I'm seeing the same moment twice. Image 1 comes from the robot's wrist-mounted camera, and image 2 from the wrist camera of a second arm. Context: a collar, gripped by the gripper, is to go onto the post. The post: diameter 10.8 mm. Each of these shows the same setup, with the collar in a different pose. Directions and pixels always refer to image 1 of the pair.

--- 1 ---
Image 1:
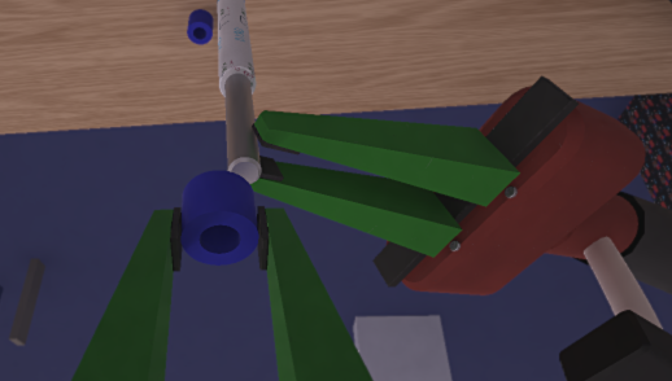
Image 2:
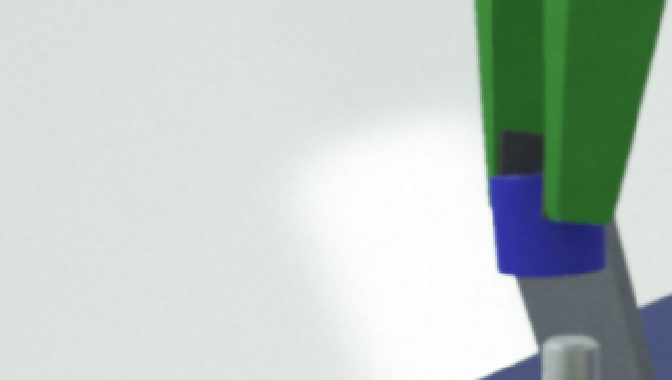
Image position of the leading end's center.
[218, 198]

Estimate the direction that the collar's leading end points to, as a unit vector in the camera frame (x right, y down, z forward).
[-0.05, -0.74, 0.67]

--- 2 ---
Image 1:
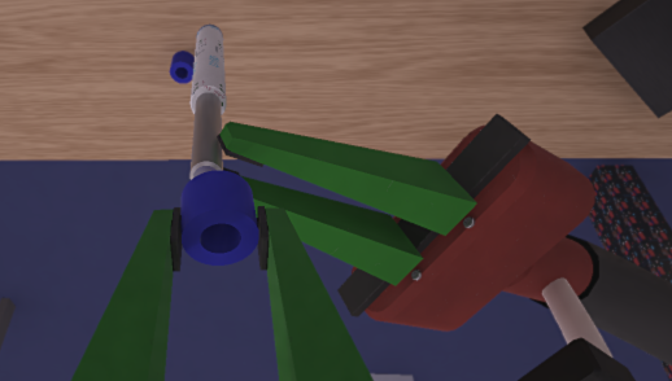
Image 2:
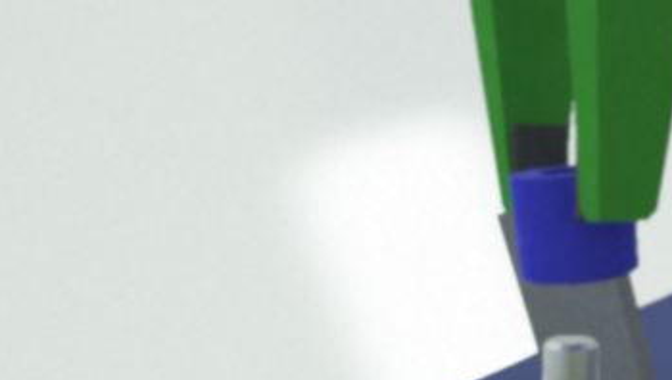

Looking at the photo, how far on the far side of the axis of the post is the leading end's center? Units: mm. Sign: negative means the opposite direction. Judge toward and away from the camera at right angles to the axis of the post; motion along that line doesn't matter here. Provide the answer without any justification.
-0.1

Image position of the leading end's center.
[217, 199]

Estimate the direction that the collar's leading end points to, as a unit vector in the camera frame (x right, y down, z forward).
[-0.08, -0.71, 0.69]

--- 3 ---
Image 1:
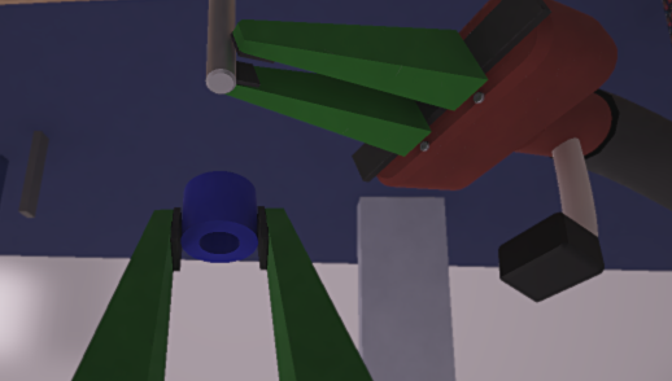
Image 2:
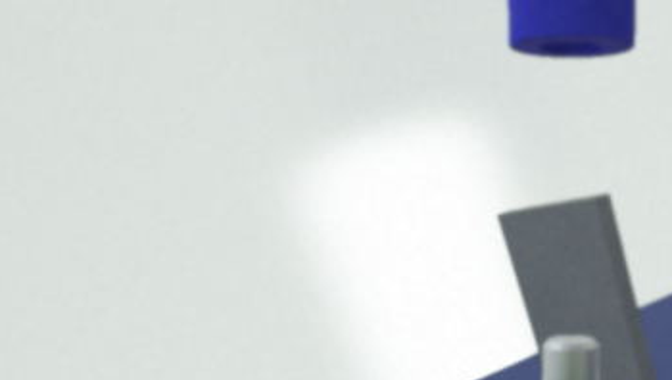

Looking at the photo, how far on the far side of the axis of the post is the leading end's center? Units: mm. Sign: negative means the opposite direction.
-0.1

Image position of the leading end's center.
[220, 194]

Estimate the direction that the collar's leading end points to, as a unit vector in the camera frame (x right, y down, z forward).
[-0.01, -0.85, 0.53]

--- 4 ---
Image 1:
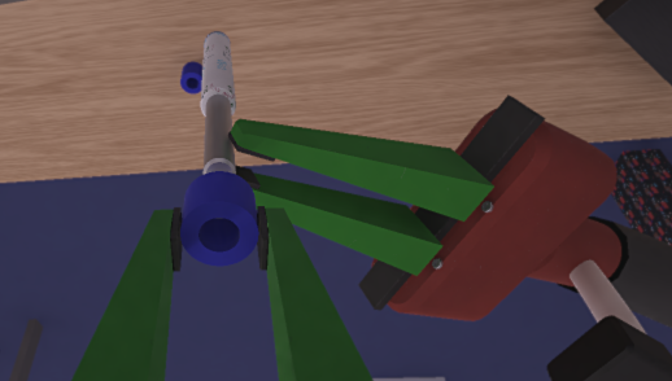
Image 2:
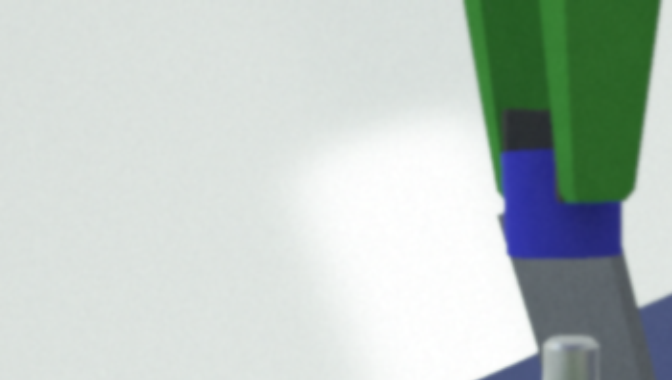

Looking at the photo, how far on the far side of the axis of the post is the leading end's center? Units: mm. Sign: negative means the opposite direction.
+1.5

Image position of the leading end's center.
[219, 202]

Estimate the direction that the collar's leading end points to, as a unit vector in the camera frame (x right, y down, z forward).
[-0.01, -0.60, 0.80]

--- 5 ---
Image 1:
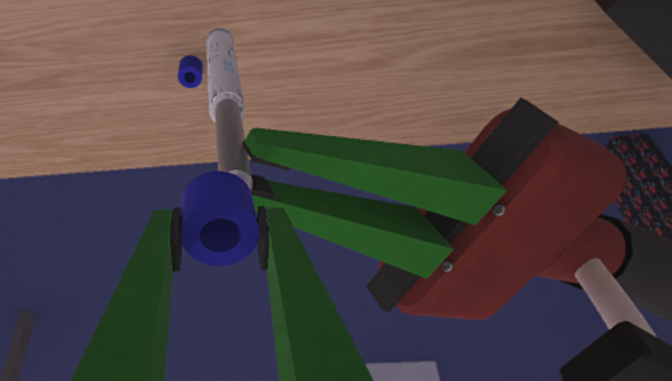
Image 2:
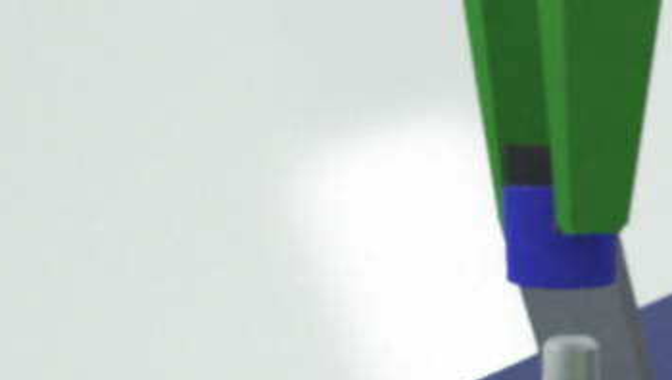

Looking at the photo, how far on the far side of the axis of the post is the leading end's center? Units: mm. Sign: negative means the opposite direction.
-1.1

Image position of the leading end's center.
[217, 202]

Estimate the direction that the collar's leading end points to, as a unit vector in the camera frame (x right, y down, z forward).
[-0.08, -0.62, 0.78]

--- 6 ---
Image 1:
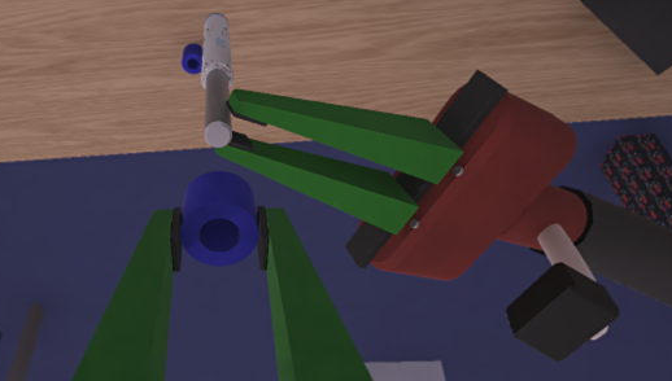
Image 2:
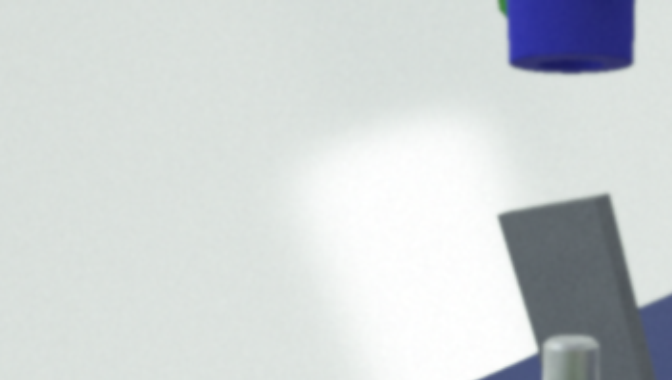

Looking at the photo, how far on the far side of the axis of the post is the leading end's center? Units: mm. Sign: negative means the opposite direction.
0.0

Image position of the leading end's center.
[219, 202]

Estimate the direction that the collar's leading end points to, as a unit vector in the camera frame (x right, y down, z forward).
[-0.03, -0.62, 0.79]
